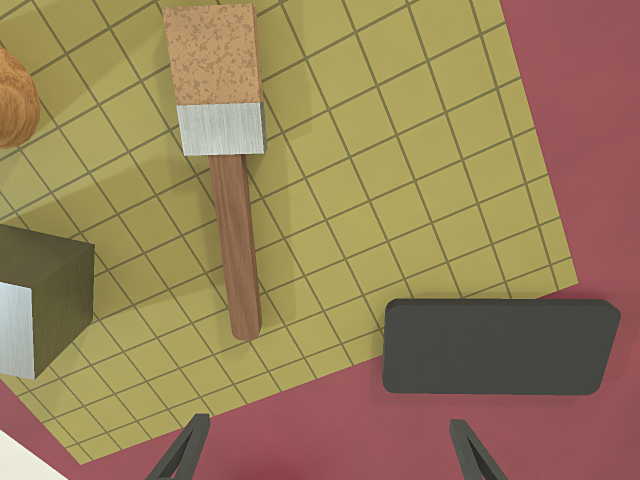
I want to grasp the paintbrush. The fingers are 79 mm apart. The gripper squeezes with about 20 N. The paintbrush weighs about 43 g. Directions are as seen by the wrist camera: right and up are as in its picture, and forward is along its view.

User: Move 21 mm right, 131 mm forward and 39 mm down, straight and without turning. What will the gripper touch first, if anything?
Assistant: Nothing
